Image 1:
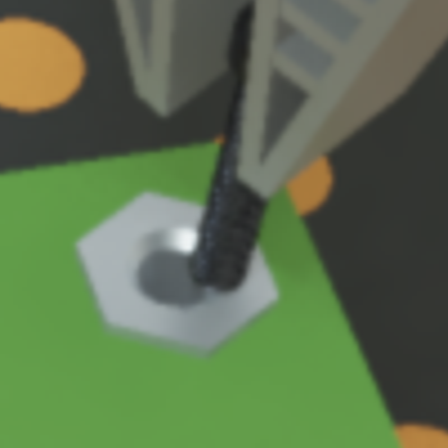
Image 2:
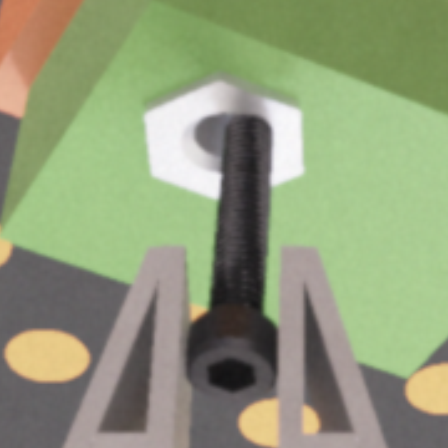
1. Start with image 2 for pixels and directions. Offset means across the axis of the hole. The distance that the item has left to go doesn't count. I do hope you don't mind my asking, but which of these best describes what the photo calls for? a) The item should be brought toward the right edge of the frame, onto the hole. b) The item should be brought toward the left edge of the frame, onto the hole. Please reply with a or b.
b

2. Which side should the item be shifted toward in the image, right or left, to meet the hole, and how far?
Left, 2.3 mm

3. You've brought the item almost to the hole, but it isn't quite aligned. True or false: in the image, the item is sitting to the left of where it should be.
False

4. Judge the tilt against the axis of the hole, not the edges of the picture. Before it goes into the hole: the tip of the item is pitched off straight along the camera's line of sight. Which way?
Away from the lens

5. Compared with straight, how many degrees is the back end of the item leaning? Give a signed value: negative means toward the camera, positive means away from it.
-3.7°

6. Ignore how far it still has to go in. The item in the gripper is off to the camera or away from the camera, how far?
To the camera, 2.2 mm.

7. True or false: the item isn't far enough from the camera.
True
